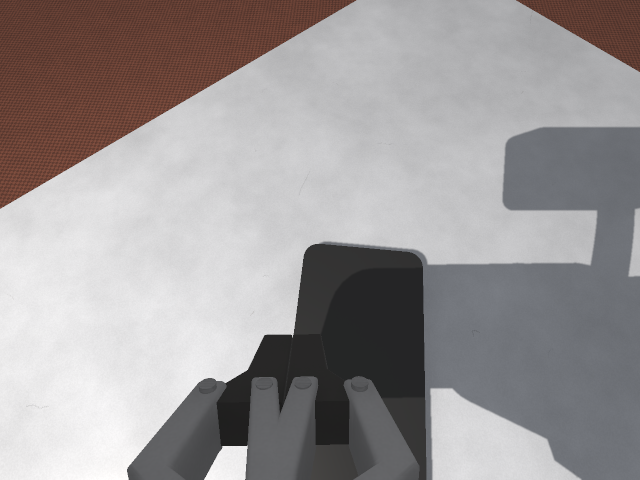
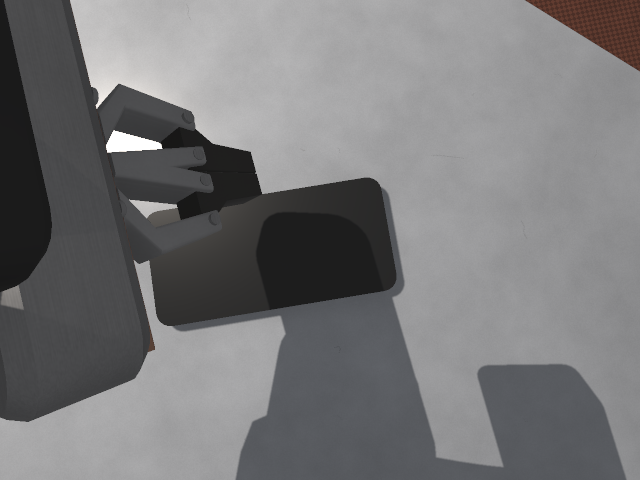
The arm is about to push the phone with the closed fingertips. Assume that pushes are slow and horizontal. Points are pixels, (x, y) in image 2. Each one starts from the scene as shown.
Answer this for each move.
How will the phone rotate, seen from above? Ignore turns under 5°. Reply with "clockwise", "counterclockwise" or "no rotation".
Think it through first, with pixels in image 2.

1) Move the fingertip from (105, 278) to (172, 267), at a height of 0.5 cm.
Center of mass: (271, 251)
The line of the push goes through the center of mass.
That leaves almost no lever to turn it.
Answer: no rotation

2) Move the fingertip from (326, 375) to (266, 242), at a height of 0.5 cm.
Center of mass: (271, 251)
The line of the push goes through the center of mass.
That leaves almost no lever to turn it.
Answer: no rotation

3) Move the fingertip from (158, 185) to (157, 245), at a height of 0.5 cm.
Center of mass: (271, 251)
Looking along the push, its line passes 7.3 cm right of the center of mass.
Pushing on the right turns it counterclockwise.
Answer: counterclockwise
